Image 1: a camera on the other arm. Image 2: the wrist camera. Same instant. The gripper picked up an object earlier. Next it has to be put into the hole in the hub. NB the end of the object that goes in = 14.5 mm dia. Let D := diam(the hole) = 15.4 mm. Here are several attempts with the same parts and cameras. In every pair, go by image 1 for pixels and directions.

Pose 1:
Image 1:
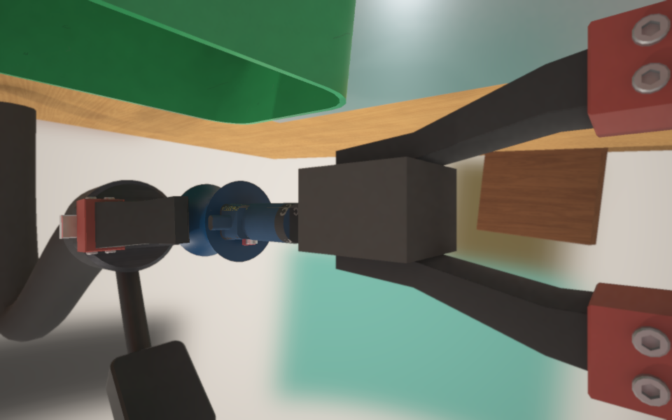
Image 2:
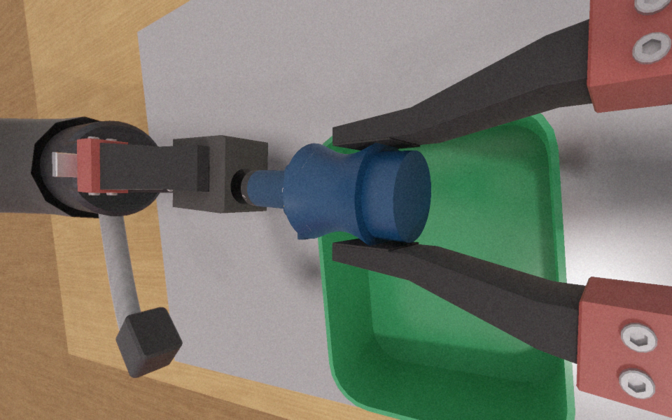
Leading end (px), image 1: (298, 223)
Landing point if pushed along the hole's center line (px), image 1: (319, 224)
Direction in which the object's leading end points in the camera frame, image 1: [0.77, 0.00, -0.64]

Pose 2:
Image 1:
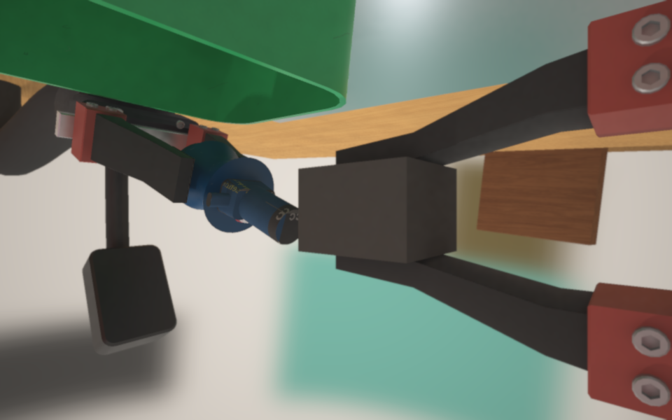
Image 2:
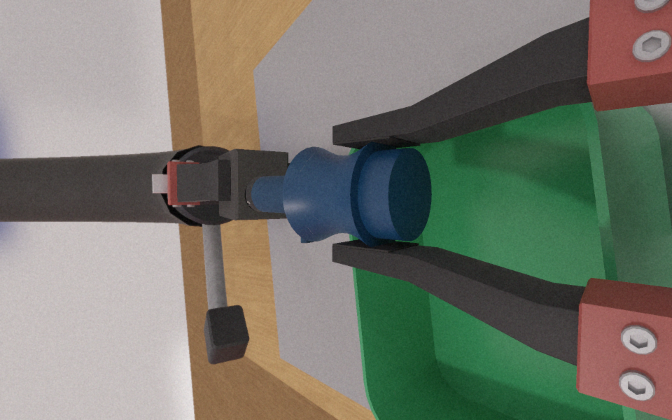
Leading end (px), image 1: (291, 227)
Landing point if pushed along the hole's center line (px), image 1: (321, 228)
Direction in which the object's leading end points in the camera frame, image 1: [0.71, 0.37, -0.60]
